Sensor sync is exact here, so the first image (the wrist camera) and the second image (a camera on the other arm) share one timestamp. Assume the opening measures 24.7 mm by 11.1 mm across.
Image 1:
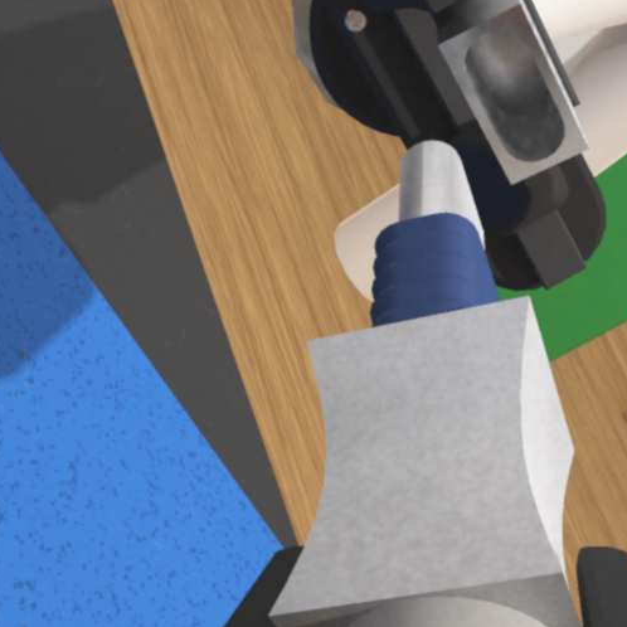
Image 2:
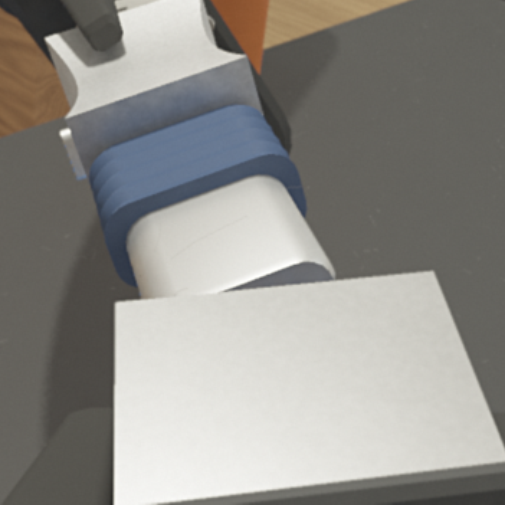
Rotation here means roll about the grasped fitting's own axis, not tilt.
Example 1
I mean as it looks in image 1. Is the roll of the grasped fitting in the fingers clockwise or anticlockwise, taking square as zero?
Anticlockwise

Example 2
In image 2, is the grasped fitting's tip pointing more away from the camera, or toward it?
Toward

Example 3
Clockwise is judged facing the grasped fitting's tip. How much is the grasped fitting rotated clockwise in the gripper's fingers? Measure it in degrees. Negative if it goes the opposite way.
16
